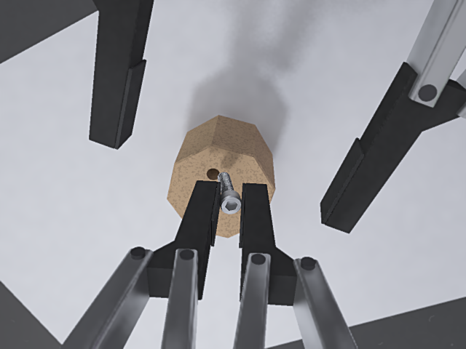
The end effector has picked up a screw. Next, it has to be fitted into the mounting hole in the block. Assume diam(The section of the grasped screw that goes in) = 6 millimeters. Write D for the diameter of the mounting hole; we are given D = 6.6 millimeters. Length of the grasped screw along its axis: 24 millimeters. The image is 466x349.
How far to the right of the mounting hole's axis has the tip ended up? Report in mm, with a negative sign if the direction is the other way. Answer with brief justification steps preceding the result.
Tip at [223, 177], mounting hole at [213, 174]
Gap along the axis ≈ 6.0 mm
Pushed straight in, it lands at [224, 171]
Its miss has a component of 10.5 px right
Scale that way ≈ 2.07 px/mm
Offset = 10.5 / 2.07 = 5.1 mm
Answer: 5.1
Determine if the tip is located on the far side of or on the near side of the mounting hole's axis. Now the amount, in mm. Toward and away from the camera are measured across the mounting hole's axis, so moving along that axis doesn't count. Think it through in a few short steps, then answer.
Tip at [223, 177], mounting hole at [213, 174]
Gap along the axis ≈ 6.0 mm
Pushed straight in, it lands at [224, 171]
Its miss has a component of 5.1 px to the near side
Scale that way ≈ 1.81 px/mm
Offset = 5.1 / 1.81 = 2.8 mm
Answer: near side, 2.8 mm
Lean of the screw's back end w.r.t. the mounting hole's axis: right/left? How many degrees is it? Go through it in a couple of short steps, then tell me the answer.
Tip at [223, 177]
20 mm back along its center line: [229, 200]
If it were straight, that would be at [220, 199]
The difference has a component of 9.6 px right
At about 2.36 px/mm, that's 9.6 / 2.36 = 4.1 mm
Its back end leans asin(4.1 / 20) = 12° that way, so its tip points left
Answer: right, 12°
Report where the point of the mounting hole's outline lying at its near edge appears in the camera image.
[214, 168]
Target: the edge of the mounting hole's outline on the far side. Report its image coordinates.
[212, 180]
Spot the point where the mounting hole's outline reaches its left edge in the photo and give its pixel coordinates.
[206, 173]
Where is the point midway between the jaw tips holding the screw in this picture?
[231, 194]
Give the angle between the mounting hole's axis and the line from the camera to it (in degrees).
29°
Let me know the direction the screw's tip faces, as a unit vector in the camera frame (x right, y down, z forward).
[-0.15, -0.48, 0.86]
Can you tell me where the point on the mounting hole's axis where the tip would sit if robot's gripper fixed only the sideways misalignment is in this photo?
[212, 180]
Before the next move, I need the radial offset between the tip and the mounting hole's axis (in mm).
5.8 mm
